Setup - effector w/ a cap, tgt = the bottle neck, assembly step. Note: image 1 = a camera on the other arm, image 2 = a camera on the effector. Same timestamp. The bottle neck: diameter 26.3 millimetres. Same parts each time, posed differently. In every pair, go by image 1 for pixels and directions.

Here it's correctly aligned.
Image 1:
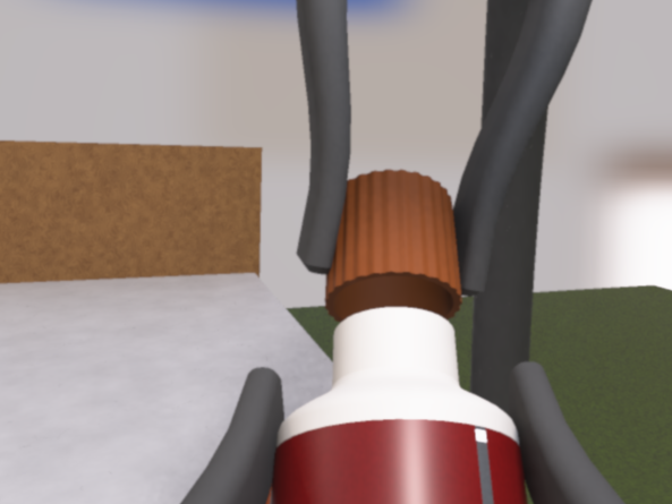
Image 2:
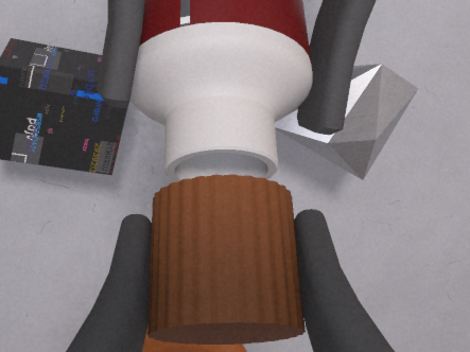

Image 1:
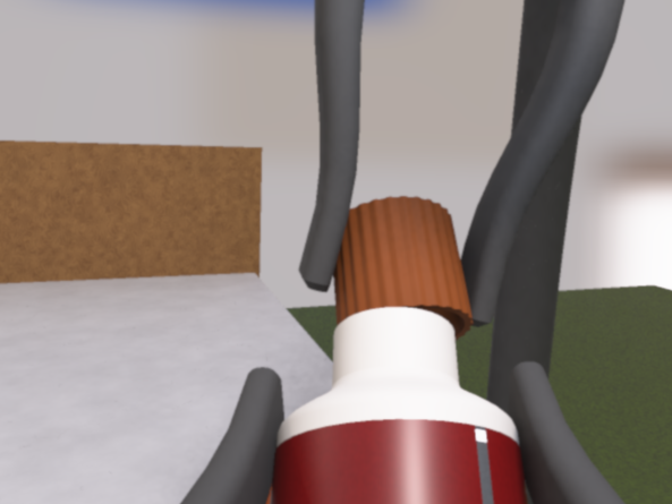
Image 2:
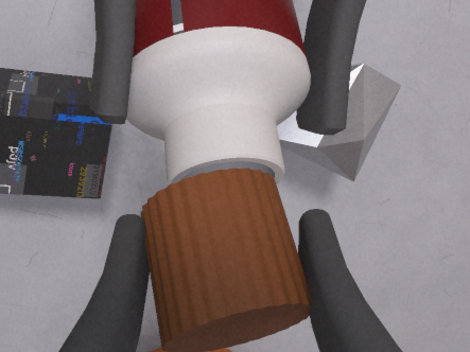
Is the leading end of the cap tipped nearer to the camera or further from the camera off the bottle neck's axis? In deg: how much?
4° further
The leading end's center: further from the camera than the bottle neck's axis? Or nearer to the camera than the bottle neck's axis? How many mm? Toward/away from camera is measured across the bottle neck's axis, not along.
5.2 mm further
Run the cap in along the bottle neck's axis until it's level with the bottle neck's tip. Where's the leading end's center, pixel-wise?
(406, 342)

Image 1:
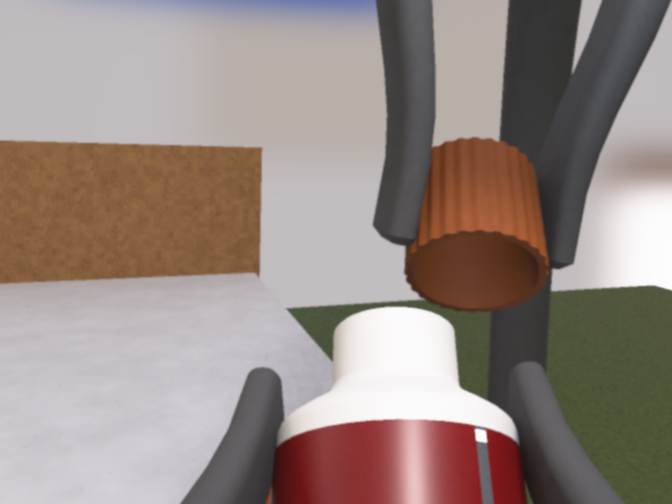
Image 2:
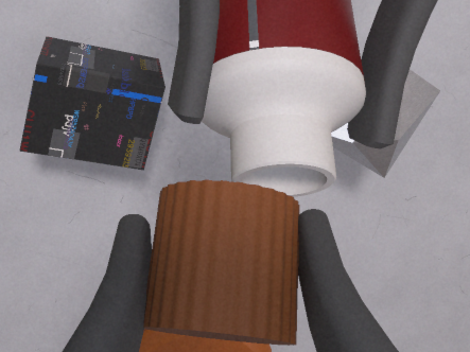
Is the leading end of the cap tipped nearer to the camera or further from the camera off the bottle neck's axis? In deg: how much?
6° nearer
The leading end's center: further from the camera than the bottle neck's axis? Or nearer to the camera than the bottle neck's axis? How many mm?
7.8 mm nearer
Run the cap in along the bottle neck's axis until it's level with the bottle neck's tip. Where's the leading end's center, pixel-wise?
(480, 313)

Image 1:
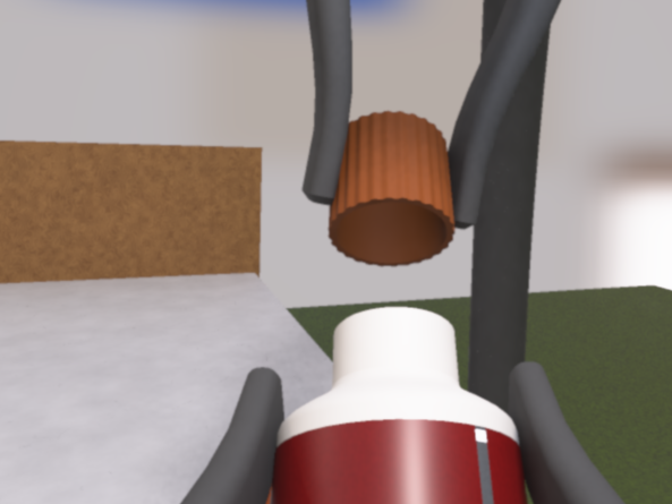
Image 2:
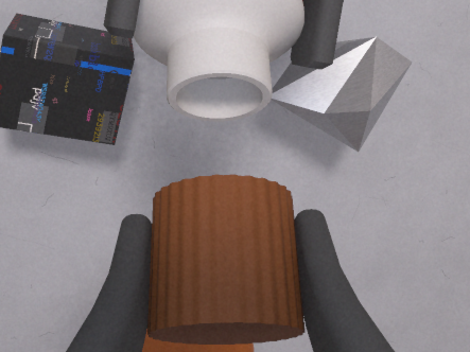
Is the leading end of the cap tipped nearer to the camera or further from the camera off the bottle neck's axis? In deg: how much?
0°
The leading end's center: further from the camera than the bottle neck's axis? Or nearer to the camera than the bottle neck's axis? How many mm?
0.1 mm nearer
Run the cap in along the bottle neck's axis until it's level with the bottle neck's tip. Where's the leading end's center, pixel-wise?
(393, 333)

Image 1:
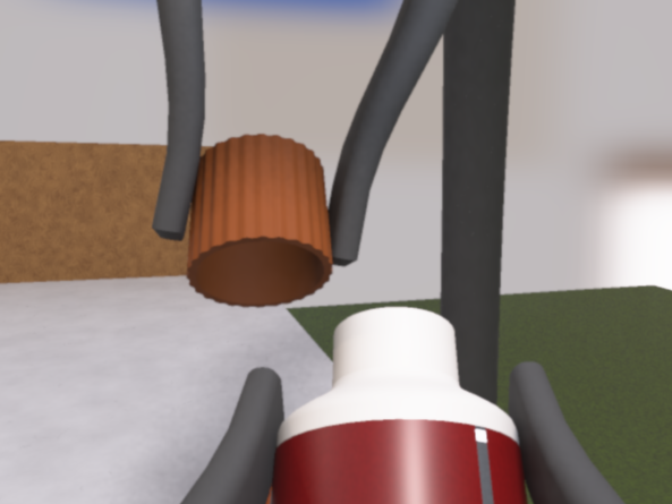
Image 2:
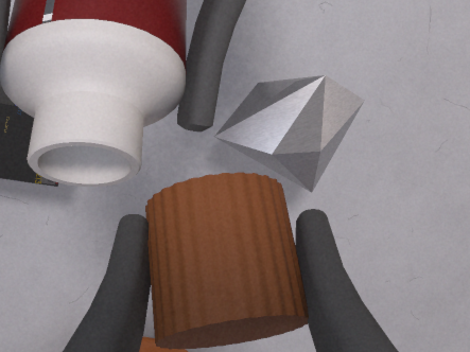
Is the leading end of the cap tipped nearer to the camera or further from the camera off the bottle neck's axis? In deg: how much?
0°
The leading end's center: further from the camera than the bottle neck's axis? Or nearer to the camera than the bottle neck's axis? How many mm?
7.3 mm nearer
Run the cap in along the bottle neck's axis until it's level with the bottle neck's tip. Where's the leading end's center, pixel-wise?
(256, 314)
